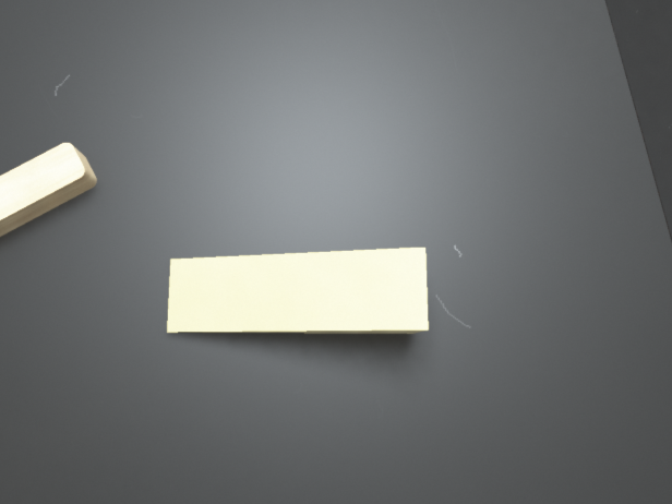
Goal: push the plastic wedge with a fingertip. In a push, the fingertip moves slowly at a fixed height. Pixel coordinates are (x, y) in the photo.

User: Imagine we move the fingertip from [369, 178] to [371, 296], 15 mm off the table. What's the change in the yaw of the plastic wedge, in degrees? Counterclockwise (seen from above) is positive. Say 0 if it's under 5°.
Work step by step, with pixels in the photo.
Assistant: In the photo, it goes mostly down.
The center of mass is at [326, 293].
The push's line passes right of the center of mass.
Pushing down, right of the center of mass, turns it clockwise.
Answer: -29
